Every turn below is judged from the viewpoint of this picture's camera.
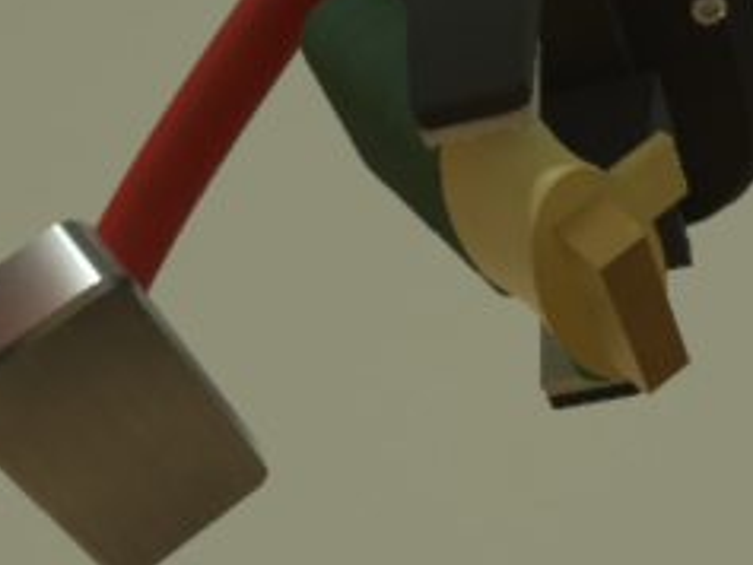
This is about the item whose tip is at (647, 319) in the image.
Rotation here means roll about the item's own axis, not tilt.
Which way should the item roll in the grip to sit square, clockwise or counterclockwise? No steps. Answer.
Clockwise
